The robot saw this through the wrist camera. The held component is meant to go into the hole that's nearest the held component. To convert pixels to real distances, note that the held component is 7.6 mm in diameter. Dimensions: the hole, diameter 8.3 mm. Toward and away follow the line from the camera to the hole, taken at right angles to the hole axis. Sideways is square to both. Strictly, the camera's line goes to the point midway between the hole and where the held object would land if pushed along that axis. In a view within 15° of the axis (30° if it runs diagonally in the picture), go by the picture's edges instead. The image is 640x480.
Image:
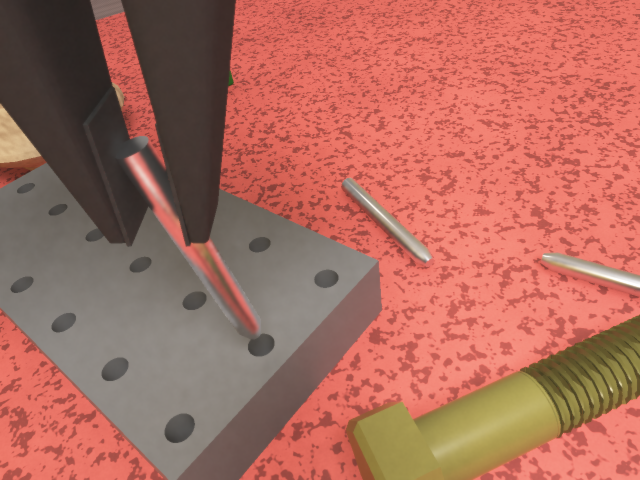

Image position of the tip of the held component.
[254, 333]
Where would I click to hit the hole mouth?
[261, 344]
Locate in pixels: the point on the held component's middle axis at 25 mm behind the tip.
[217, 278]
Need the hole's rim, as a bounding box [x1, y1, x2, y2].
[247, 333, 274, 356]
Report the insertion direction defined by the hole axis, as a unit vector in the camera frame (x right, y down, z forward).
[0.13, 0.73, 0.67]
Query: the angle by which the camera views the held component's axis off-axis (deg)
42 deg
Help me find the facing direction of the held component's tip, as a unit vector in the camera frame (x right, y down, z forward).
[0.28, 0.69, 0.66]
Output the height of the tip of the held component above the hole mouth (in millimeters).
8.5 mm
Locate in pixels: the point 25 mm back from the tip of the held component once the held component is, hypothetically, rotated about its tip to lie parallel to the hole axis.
[232, 275]
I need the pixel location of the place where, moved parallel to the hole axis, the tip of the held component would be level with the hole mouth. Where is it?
[260, 350]
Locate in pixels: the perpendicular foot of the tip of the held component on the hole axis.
[255, 328]
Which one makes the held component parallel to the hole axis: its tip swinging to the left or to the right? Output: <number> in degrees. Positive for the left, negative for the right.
+9
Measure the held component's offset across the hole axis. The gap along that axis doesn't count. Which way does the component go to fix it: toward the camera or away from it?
Away from the camera, 1.8 mm.
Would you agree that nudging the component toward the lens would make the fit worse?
Yes
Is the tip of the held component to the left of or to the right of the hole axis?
left
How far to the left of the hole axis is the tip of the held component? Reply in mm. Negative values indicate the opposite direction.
+0.7
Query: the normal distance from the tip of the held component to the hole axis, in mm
2.0 mm
